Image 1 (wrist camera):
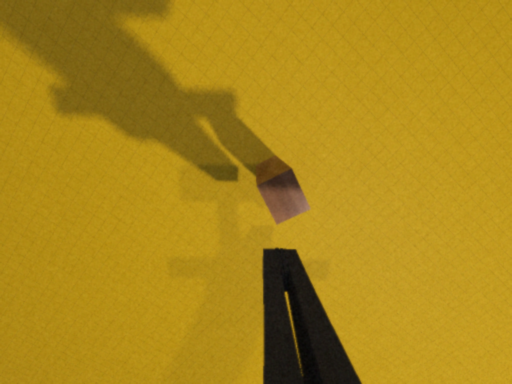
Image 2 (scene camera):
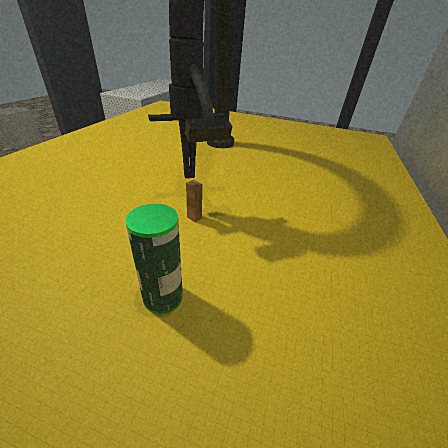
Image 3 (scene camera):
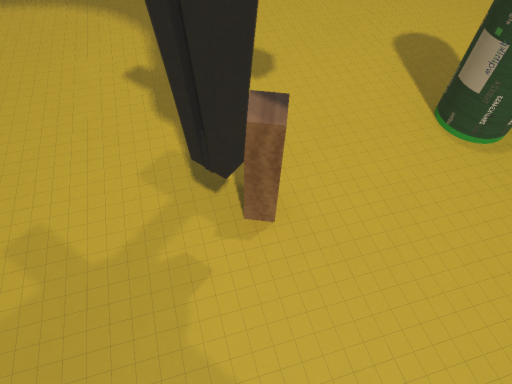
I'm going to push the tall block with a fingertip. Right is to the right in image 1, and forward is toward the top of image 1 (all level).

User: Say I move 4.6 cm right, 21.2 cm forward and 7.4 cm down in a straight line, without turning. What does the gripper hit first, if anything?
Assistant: The tall block
